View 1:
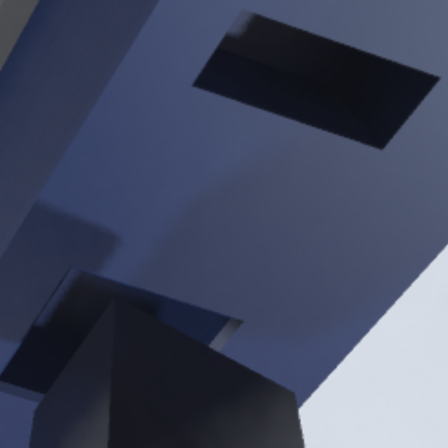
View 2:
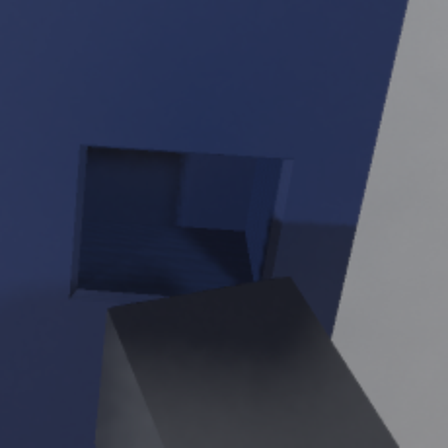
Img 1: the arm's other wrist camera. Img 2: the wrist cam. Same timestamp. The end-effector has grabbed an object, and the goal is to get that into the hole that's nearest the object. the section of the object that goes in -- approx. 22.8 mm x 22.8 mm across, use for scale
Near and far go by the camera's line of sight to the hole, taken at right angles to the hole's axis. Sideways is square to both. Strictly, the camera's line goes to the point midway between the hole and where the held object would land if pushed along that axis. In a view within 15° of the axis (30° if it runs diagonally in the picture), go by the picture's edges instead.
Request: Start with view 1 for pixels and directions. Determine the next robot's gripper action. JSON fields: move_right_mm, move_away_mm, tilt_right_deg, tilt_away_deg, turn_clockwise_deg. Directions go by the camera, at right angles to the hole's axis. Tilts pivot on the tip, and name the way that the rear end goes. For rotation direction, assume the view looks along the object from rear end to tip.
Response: {"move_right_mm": -3.9, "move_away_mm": 6.2, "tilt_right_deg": 13, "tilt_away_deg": 12, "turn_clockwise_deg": 0}
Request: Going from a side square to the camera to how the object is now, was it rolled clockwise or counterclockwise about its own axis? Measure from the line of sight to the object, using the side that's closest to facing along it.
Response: Clockwise
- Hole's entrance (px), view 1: (112, 355)
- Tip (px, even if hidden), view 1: (156, 395)
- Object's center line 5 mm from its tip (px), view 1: (156, 424)
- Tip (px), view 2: (186, 353)
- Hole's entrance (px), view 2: (176, 232)
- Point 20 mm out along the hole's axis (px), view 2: (187, 360)
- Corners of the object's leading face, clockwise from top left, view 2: (112, 306), (275, 277), (252, 395), (101, 426)
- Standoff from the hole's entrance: 13 mm
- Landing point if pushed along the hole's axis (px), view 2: (179, 275)
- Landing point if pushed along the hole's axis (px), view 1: (129, 319)
